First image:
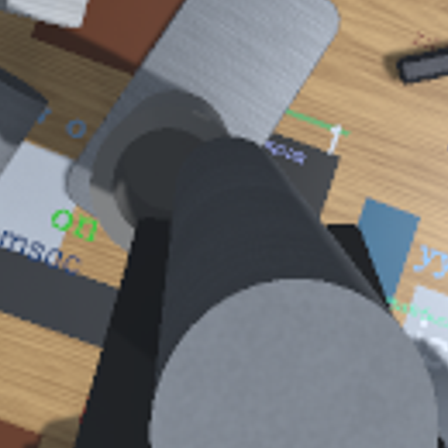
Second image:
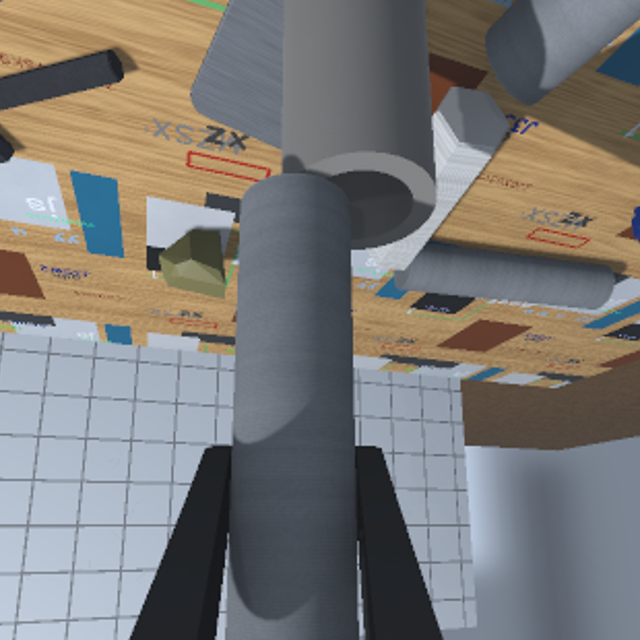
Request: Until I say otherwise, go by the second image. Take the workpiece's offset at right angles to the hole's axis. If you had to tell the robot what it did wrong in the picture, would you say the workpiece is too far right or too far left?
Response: I'd say it's too far left.

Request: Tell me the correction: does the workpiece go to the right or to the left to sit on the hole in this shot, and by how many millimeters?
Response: To the right, 14 millimeters

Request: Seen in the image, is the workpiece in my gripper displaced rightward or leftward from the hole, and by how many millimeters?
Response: Leftward, 14 mm

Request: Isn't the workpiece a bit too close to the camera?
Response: Yes

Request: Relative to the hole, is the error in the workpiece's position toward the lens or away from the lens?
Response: Toward the lens

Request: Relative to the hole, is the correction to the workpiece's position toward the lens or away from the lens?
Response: Away from the lens
